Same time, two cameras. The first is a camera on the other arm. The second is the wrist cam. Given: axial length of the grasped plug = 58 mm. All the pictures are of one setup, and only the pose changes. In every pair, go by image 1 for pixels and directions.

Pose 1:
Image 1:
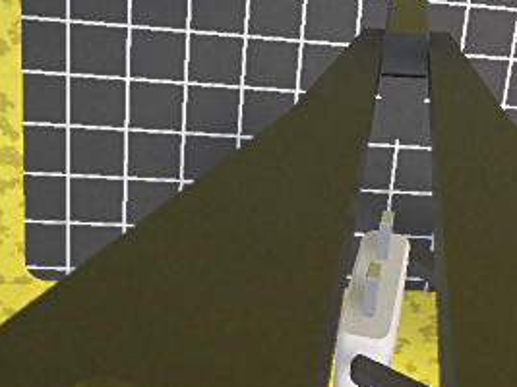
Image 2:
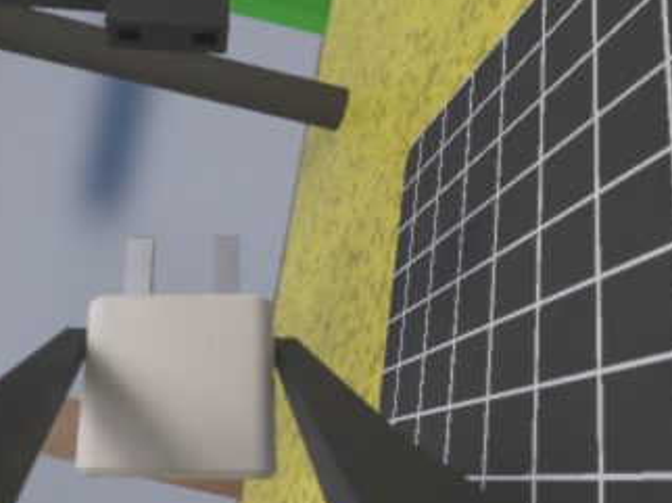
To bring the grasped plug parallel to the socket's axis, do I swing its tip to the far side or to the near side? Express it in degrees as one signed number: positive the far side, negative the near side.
+1
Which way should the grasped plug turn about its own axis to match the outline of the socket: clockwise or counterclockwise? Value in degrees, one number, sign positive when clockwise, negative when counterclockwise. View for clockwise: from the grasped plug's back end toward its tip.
+7
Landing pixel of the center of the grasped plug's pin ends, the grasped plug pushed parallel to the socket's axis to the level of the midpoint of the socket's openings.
(389, 84)

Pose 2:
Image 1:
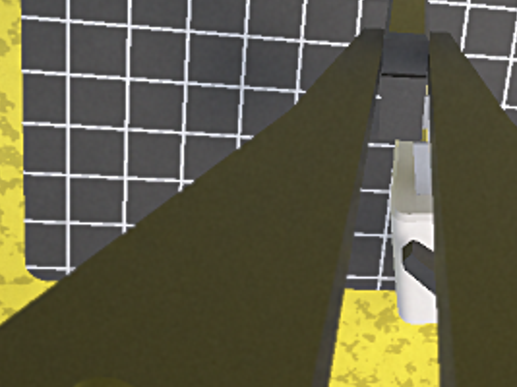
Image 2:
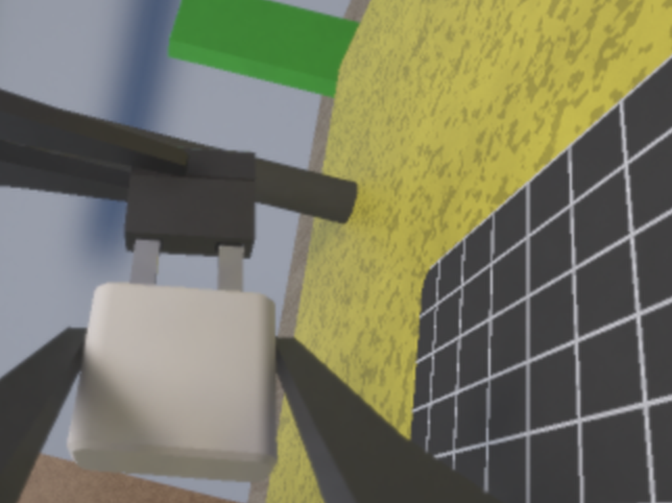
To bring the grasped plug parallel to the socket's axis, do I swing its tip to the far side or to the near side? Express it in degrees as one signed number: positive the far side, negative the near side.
-1
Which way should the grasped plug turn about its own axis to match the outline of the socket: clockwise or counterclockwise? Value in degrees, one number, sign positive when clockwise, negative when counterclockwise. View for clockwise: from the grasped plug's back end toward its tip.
0
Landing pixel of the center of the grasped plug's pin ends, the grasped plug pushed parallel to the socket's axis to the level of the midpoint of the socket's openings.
(421, 100)

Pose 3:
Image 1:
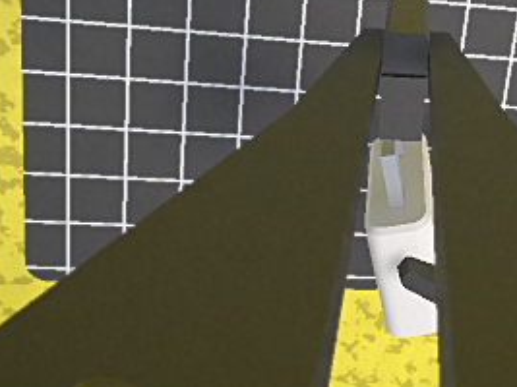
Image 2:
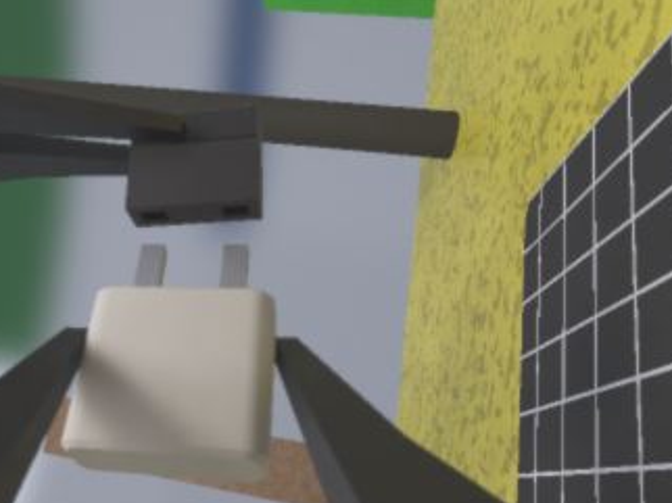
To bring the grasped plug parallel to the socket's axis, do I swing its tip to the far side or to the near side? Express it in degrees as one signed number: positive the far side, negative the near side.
-3
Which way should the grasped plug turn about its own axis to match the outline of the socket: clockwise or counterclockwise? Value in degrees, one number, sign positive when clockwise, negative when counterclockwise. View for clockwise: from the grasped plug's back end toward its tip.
-3
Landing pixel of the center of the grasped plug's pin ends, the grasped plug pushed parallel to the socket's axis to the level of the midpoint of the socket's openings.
(389, 99)
